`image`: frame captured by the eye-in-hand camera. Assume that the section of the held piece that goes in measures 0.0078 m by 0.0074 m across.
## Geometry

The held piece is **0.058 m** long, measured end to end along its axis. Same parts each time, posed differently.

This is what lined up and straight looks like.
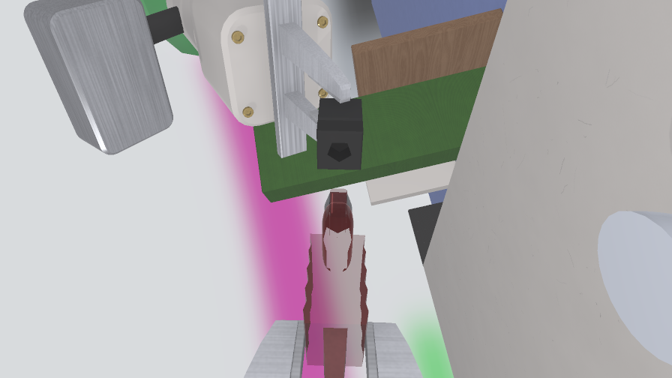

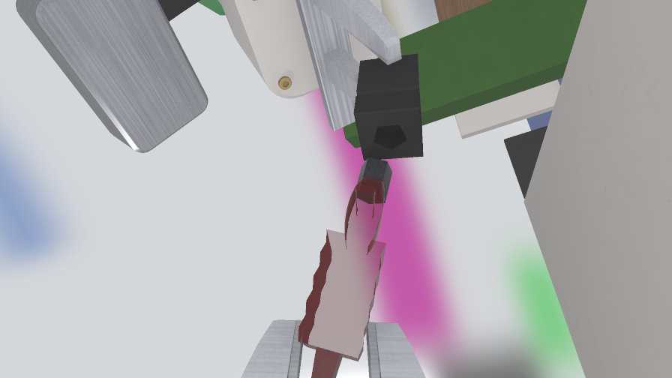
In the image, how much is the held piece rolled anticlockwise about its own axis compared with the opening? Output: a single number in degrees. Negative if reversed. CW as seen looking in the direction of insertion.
-11
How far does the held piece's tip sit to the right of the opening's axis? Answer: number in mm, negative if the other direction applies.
-2.6
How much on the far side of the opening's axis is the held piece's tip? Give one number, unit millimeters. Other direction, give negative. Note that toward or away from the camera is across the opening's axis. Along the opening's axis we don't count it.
7.4
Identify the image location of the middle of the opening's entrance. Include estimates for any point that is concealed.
[389, 136]
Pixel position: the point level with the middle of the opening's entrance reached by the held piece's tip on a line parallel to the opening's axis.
[377, 158]

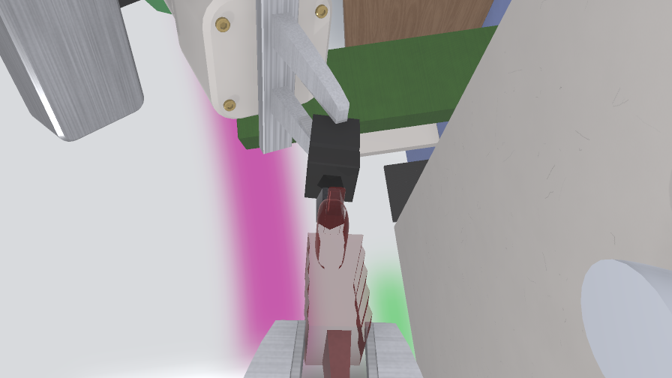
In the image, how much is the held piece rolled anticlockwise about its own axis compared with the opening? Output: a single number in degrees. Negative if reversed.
1
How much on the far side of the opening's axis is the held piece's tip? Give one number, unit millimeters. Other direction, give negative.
-1.4
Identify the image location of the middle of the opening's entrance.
[330, 183]
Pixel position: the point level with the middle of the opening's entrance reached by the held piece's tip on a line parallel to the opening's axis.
[331, 180]

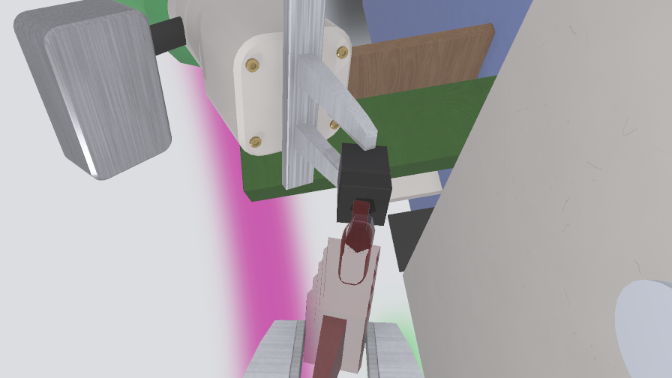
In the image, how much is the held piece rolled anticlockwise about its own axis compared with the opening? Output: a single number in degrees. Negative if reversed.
2
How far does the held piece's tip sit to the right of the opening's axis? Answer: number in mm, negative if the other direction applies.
-0.4
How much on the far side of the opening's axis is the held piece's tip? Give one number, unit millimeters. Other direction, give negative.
2.0
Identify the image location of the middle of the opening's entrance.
[363, 206]
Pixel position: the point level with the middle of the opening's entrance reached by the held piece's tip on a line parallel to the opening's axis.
[362, 211]

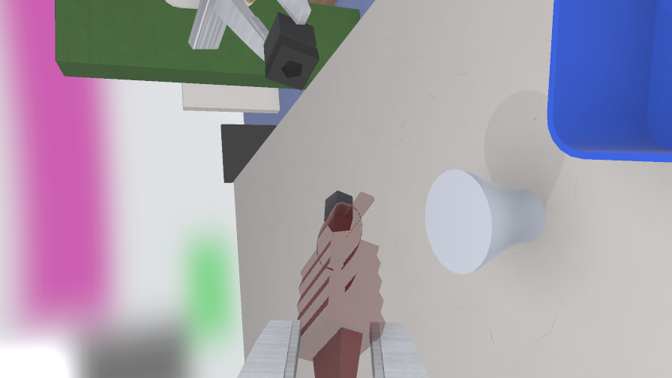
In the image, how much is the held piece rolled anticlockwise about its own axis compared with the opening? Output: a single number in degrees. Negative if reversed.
1
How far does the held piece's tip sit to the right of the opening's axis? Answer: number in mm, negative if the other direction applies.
8.8
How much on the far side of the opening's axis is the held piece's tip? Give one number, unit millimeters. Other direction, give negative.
1.3
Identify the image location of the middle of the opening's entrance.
[292, 69]
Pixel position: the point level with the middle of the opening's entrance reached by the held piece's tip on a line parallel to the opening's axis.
[316, 69]

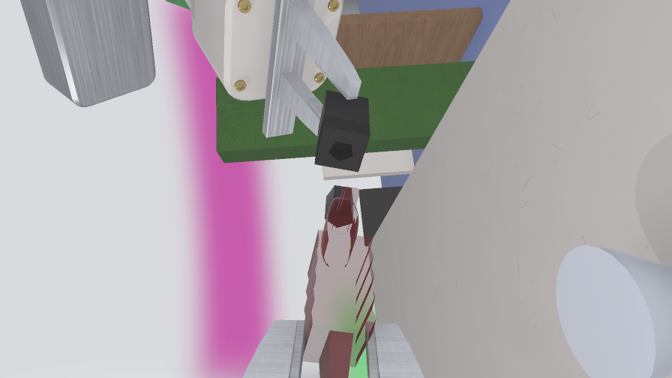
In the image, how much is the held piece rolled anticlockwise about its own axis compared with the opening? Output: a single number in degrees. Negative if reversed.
1
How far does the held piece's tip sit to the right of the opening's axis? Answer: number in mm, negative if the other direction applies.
0.3
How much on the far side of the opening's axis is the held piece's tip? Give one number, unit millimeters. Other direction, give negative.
-1.3
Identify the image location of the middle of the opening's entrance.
[341, 151]
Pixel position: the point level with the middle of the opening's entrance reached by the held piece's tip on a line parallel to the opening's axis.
[342, 148]

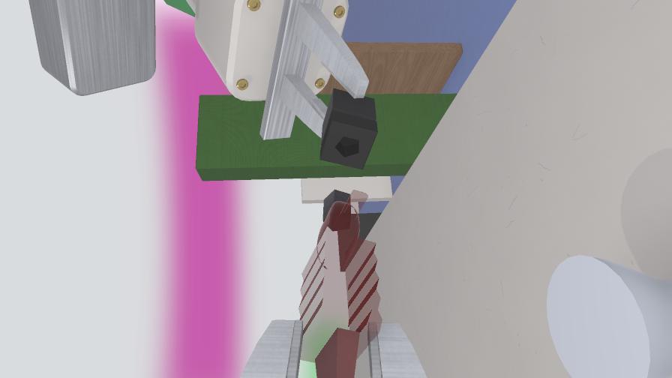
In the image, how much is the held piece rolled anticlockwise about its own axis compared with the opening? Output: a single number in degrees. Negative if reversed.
-5
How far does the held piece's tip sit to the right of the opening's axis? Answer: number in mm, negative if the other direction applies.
-2.8
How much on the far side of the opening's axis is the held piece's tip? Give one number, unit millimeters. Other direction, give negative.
3.0
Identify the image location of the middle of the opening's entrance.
[348, 147]
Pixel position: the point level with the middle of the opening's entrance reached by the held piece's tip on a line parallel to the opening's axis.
[339, 154]

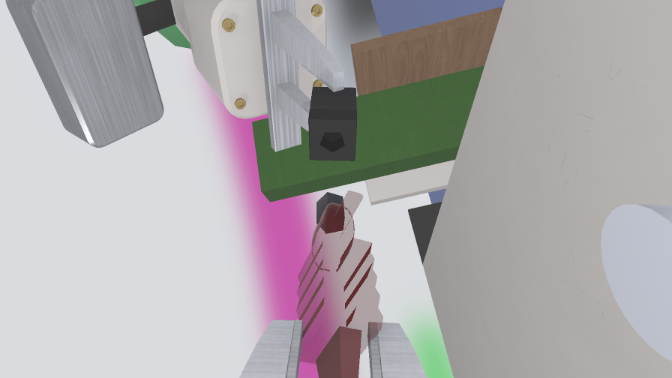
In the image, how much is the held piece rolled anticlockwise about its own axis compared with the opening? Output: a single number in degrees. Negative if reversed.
-21
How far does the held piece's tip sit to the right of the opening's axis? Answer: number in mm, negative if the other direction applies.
0.3
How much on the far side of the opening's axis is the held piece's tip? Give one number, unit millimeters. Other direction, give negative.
6.2
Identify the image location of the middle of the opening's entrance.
[332, 141]
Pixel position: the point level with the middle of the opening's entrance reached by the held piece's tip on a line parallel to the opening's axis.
[332, 157]
